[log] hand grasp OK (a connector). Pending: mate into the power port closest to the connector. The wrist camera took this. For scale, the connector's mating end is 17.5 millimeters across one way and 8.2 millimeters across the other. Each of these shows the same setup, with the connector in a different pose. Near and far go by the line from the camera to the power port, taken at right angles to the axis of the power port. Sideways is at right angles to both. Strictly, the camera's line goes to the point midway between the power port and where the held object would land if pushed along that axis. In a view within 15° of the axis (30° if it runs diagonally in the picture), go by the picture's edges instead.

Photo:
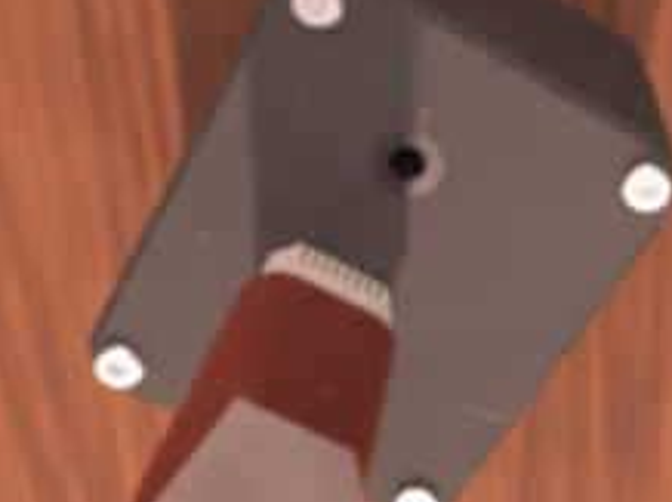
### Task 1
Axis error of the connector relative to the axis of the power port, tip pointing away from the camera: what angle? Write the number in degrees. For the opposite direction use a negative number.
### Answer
0

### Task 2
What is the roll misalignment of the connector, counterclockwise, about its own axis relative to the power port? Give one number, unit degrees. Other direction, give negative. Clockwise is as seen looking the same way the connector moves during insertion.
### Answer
0

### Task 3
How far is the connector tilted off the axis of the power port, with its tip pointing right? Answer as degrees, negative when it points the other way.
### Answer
0

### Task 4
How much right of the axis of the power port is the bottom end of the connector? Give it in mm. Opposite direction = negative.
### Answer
0.0

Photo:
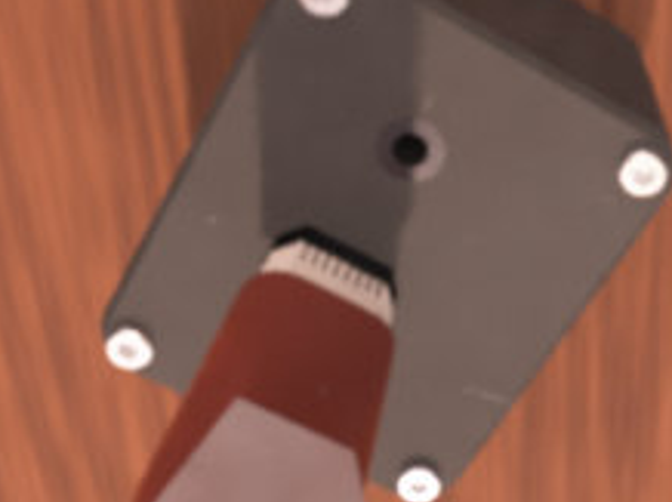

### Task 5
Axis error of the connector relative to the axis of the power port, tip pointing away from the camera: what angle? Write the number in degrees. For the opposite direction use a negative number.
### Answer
0

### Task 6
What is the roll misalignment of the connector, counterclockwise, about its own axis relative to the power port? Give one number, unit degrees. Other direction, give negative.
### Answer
0

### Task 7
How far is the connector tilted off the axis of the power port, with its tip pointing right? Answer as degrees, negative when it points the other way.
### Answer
0

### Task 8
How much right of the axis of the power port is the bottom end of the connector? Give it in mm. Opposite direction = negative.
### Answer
0.0
